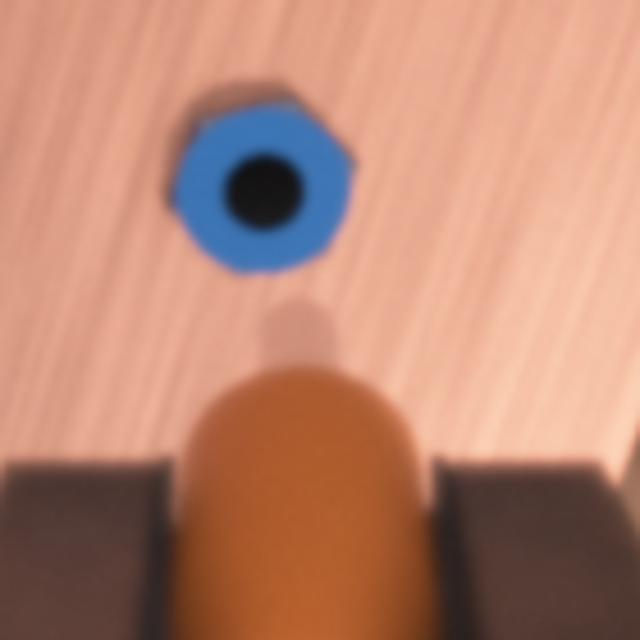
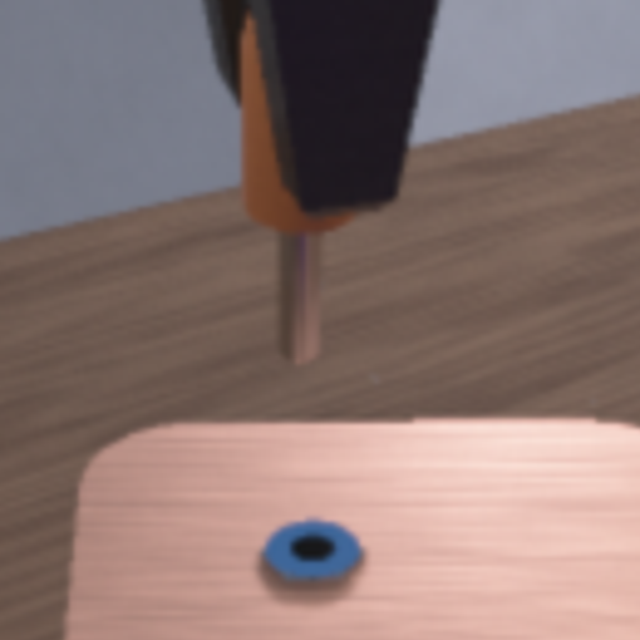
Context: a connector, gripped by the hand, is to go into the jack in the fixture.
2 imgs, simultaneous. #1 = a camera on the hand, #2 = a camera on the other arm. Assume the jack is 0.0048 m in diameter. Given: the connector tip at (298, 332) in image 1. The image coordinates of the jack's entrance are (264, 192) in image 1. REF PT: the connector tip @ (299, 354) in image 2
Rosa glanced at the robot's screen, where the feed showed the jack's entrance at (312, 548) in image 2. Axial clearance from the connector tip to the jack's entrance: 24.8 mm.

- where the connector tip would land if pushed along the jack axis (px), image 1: (263, 173)
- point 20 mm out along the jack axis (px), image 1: (291, 318)
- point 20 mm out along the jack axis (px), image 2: (310, 392)
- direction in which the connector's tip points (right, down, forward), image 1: [0.00, -0.35, 0.94]
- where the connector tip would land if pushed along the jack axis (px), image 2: (303, 550)
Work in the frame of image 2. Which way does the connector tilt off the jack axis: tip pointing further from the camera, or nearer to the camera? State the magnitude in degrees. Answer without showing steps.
further, 4°
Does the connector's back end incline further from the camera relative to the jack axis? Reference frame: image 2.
no
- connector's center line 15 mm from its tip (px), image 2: (300, 229)
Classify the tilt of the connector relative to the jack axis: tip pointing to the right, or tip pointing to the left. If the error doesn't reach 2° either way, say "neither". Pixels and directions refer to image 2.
neither
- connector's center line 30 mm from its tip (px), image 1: (303, 595)
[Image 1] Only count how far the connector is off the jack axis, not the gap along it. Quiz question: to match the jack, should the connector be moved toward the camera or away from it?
Away from it
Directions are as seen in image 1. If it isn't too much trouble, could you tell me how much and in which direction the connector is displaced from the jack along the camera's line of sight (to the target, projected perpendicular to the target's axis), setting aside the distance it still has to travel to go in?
1 mm toward the camera
